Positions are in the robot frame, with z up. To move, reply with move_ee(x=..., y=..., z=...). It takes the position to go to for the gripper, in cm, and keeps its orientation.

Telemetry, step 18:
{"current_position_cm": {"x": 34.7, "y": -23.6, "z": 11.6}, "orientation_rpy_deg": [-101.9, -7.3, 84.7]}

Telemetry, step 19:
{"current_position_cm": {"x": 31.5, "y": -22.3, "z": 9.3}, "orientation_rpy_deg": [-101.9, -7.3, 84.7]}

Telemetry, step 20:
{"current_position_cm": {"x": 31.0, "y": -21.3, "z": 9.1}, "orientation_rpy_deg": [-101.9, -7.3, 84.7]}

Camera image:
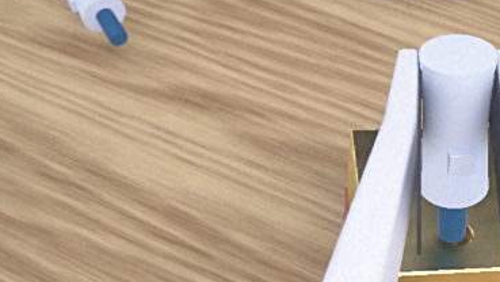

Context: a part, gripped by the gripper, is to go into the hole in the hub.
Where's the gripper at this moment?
{"x": 31.0, "y": -21.3, "z": 9.1}

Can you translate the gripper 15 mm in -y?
move_ee(x=31.0, y=-22.8, z=9.1)

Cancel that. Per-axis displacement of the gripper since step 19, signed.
{"x": -0.5, "y": 1.0, "z": -0.2}
